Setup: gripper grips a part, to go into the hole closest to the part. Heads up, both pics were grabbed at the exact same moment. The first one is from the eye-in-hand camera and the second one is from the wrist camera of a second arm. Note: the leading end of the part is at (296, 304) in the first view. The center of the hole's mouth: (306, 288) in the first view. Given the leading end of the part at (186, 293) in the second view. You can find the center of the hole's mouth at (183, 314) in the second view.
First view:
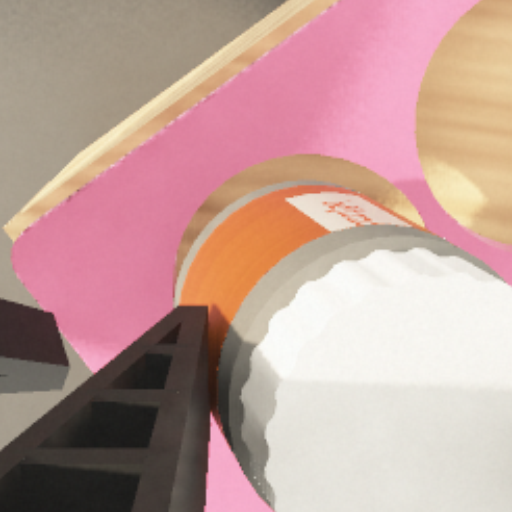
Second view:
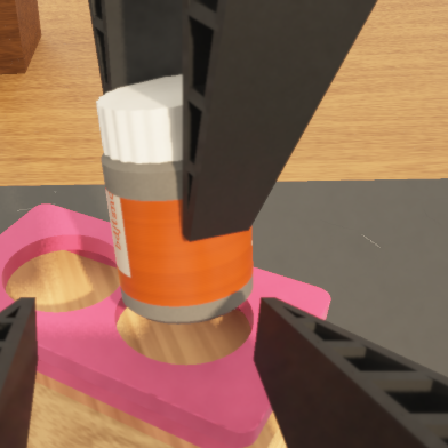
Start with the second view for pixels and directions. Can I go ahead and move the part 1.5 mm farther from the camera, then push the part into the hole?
Not yet. Tilt the part's tail end 6° right and 11° closer to the camera, pivoting on its leading end. Then make that move, and push it straight in.
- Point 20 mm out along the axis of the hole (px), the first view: (310, 324)
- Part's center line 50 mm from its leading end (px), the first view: (409, 418)
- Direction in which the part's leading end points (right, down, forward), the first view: [-0.22, -0.30, 0.93]
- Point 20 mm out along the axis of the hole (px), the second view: (185, 262)
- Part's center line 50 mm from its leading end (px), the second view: (170, 118)
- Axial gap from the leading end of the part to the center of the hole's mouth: 9.7 mm
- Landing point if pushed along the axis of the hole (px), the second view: (185, 318)
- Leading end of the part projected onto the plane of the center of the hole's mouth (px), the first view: (295, 288)
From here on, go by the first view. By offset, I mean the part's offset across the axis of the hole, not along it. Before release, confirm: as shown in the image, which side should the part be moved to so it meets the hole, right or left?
Right
